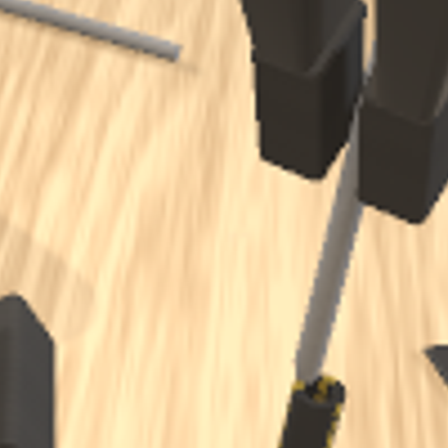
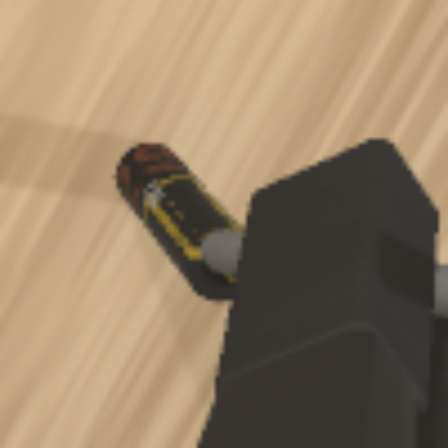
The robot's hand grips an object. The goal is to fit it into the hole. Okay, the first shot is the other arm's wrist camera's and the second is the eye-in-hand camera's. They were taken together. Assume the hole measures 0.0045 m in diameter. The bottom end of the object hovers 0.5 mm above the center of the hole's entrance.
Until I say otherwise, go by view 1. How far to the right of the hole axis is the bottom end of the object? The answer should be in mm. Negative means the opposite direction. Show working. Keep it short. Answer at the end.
Tip at (304, 379), hole at (319, 389)
Gap along the axis ≈ 0.5 mm
Pushed straight in, it lands at (304, 382)
Its miss has a component of 16.7 px to the left
Scale that way ≈ 7.03 px/mm
Offset = 16.7 / 7.03 = 2.4 mm
Final answer: -2.4

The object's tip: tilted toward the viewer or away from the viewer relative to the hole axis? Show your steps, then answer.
If it were straight, the object would be seen about 51° from end-on
It's seen about 69° from end-on
Its back end leans 69 - 51 = 18° away from the viewer, so its tip points toward the viewer
Final answer: Toward
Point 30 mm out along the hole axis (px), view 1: (363, 217)
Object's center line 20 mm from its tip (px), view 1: (337, 249)
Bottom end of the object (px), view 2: (211, 249)
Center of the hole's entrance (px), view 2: (223, 265)
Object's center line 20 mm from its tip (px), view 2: (308, 266)
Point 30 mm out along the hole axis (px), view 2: (318, 380)
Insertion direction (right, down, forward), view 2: [-0.40, -0.36, 0.84]
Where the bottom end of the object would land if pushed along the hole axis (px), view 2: (210, 247)
